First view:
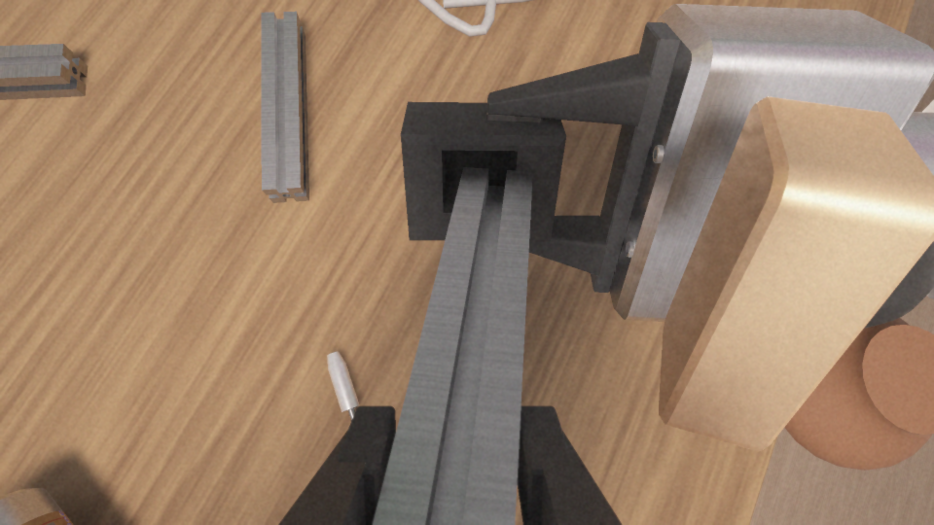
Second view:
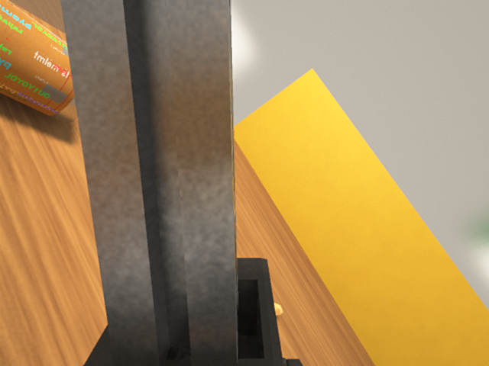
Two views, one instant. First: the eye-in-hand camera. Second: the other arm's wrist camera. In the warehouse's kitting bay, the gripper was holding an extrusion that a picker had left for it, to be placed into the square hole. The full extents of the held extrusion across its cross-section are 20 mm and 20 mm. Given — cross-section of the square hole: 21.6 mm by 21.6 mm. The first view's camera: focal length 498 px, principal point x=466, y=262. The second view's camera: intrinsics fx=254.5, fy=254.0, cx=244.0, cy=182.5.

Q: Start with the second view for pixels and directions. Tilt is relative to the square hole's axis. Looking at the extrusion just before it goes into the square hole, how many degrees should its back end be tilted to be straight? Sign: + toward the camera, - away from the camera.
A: +7.2°

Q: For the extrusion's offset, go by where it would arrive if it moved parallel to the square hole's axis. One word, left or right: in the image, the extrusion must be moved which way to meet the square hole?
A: right

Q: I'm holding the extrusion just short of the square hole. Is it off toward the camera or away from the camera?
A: It's off toward the camera.

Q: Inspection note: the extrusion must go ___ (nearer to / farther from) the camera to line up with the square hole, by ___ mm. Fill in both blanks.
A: Farther from, 4.5 mm
